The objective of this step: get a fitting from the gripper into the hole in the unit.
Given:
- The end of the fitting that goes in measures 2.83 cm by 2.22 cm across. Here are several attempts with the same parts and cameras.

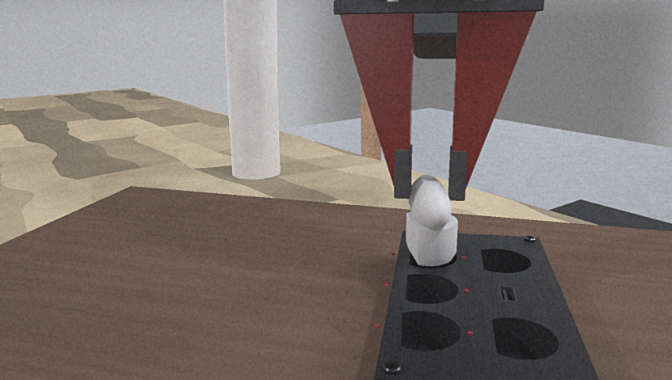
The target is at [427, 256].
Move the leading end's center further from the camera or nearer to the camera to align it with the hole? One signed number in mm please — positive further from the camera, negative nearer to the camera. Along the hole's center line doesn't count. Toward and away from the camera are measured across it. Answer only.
3.3
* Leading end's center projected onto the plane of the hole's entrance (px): [427, 258]

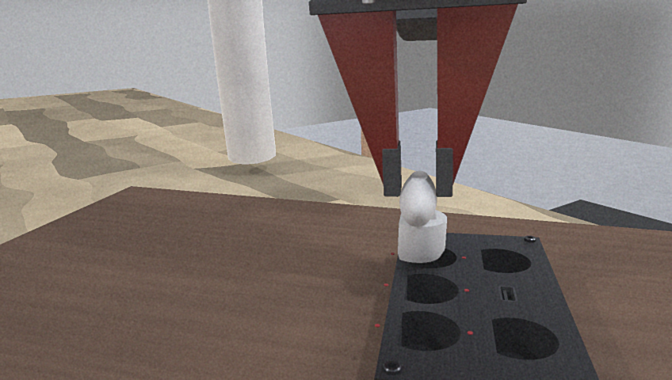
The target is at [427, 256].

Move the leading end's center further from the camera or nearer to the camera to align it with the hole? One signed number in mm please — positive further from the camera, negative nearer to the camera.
6.4
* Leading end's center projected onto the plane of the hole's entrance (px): [415, 260]

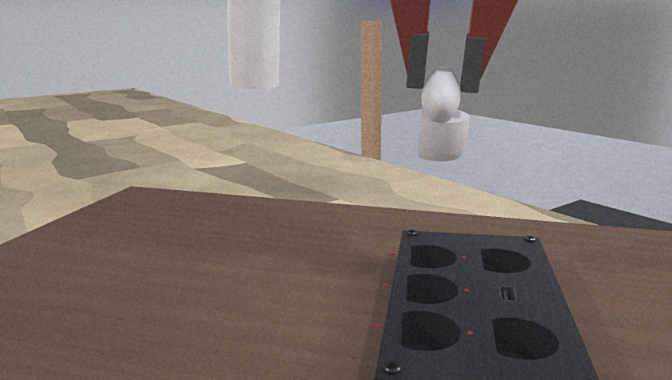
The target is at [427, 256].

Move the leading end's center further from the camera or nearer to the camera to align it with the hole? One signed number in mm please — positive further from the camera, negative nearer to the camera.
-0.9
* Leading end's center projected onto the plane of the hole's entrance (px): [430, 255]

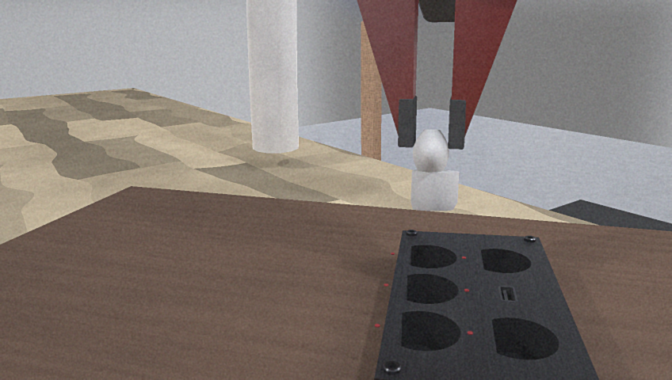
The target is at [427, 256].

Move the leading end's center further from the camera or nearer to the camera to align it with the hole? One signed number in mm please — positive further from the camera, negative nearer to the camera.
-7.1
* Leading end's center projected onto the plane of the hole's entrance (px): [427, 250]

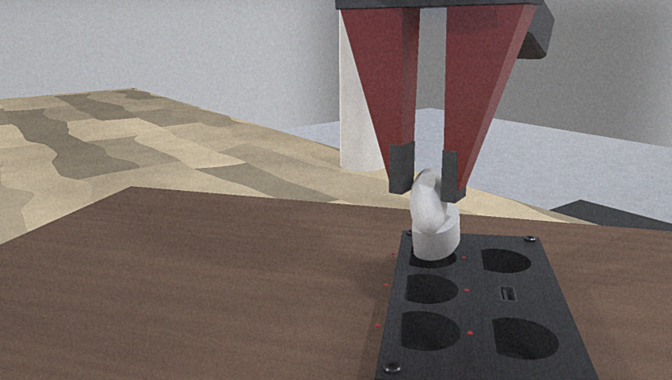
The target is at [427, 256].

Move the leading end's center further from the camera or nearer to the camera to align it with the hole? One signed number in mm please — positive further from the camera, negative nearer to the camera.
-2.2
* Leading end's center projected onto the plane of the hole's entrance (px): [431, 254]

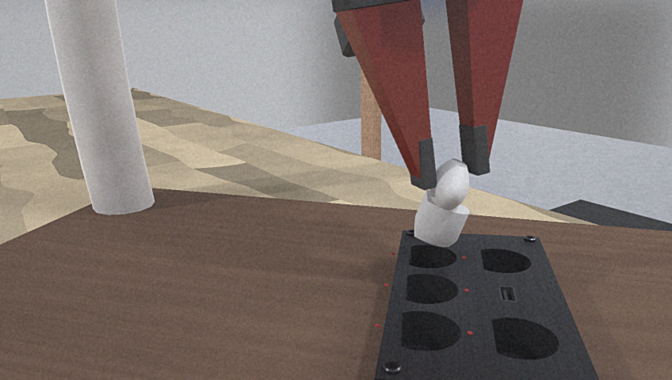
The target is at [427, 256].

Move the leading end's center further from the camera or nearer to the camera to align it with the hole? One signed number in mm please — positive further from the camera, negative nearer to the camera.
0.1
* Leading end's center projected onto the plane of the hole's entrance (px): [427, 256]

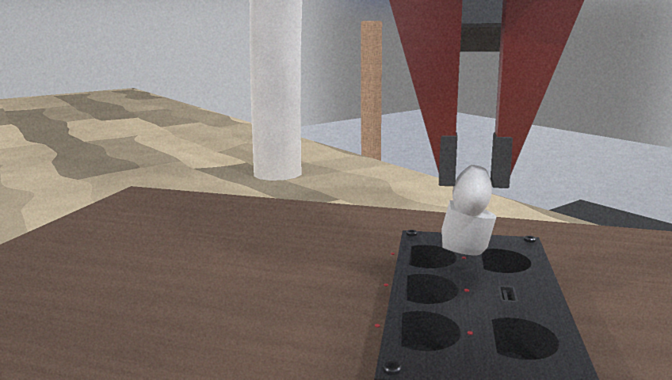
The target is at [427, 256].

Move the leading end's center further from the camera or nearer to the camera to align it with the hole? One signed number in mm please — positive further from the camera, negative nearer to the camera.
5.9
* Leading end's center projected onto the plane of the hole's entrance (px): [455, 262]

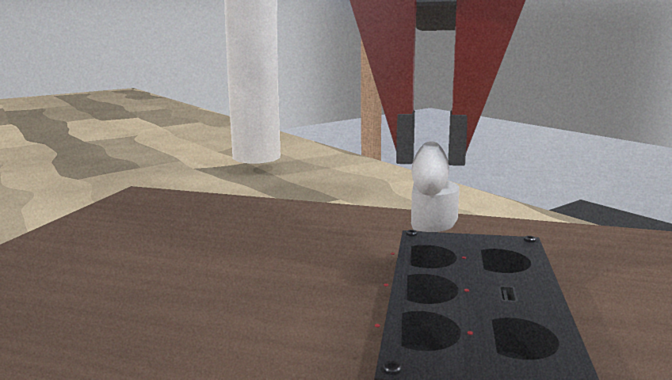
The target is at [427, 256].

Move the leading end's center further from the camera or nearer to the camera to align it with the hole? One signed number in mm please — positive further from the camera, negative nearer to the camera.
0.0
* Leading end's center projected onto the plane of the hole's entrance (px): [427, 256]
